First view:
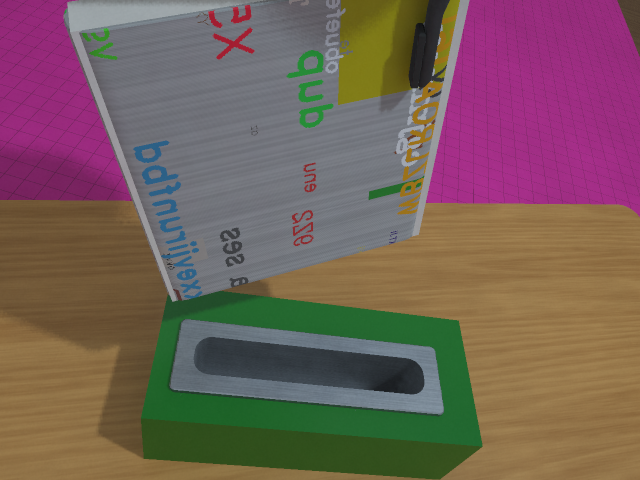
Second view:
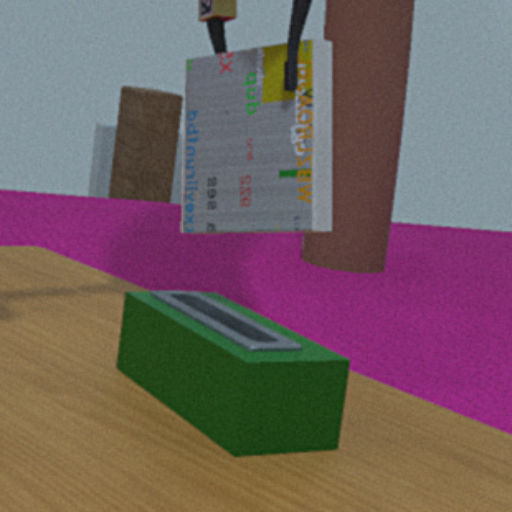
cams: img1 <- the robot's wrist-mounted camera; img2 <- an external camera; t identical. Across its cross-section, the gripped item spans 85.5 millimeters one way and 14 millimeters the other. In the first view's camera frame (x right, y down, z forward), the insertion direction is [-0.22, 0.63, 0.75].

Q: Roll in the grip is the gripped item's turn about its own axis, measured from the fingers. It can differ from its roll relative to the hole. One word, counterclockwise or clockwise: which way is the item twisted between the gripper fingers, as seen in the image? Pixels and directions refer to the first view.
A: counterclockwise
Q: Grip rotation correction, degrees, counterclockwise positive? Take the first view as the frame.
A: -19°
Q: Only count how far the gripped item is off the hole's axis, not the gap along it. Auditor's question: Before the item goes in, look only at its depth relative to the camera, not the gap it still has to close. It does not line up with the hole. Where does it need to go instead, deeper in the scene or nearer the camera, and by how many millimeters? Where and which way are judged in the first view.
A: Nearer the camera, 15.5 mm
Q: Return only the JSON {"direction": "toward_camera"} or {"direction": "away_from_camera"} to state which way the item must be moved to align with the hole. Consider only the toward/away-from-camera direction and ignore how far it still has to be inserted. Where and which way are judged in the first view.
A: {"direction": "toward_camera"}
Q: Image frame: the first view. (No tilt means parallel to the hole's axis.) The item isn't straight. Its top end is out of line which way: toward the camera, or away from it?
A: toward
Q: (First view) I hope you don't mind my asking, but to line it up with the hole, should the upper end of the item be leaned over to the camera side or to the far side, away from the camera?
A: Far side
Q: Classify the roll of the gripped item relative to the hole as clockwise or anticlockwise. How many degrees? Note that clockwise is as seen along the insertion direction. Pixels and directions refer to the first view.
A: 19° anticlockwise
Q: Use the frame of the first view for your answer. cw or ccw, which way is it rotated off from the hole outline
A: ccw
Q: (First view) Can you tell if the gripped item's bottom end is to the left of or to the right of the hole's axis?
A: left
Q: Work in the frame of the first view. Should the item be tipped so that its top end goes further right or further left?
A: right
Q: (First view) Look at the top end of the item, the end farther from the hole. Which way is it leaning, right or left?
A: Left
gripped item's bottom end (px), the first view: (294, 253)
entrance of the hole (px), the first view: (313, 365)
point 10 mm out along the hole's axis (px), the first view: (319, 353)
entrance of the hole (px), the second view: (221, 316)
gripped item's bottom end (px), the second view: (252, 232)
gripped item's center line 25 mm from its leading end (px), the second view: (252, 181)
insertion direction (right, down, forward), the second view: [-0.12, 0.99, 0.10]
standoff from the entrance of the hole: 38.3 mm
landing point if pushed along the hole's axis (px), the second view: (242, 308)
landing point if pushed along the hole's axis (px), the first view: (276, 313)
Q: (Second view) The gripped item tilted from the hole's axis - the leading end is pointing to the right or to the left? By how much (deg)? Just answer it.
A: 7° right
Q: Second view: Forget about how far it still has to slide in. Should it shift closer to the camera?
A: Yes
